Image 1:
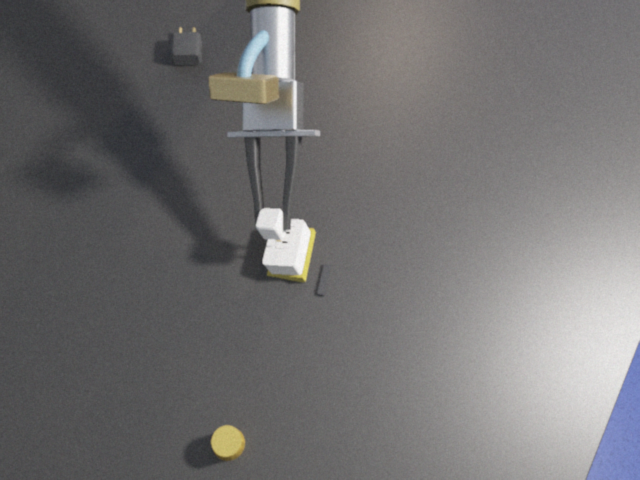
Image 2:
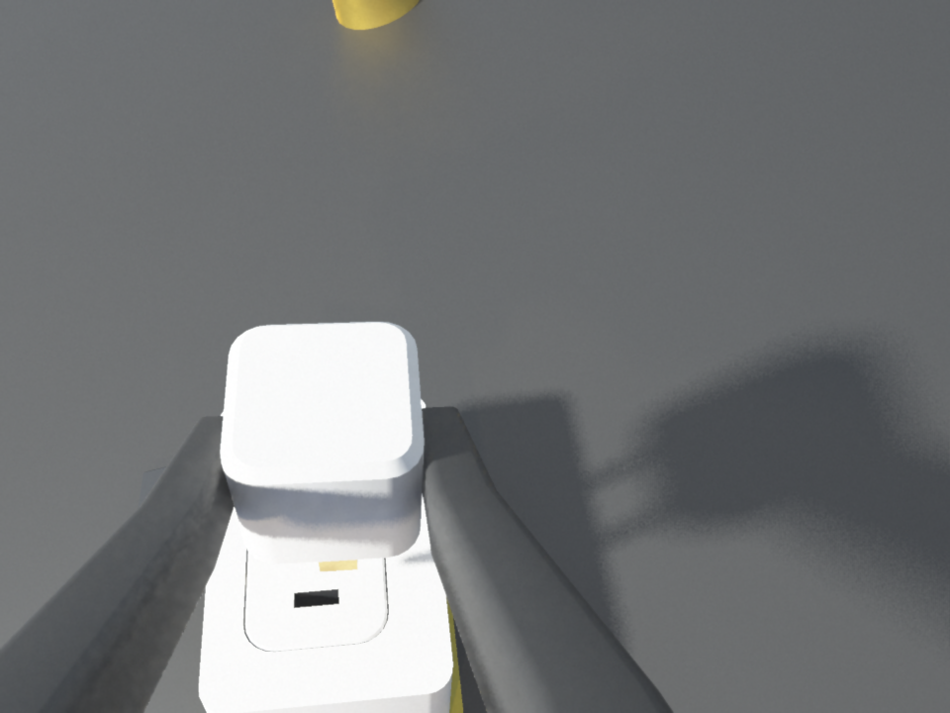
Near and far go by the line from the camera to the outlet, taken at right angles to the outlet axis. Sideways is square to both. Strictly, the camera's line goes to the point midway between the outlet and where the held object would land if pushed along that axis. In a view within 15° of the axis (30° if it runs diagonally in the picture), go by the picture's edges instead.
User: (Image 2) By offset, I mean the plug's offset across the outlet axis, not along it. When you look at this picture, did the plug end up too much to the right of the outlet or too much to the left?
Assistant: right
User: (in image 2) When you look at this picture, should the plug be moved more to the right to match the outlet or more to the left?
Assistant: left
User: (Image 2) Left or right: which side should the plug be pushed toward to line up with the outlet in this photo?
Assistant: left
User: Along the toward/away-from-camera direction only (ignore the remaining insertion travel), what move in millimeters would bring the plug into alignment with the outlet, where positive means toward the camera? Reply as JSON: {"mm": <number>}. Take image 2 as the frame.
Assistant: {"mm": 2}
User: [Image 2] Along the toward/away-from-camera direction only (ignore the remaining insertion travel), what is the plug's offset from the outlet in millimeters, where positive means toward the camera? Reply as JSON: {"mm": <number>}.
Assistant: {"mm": -2}
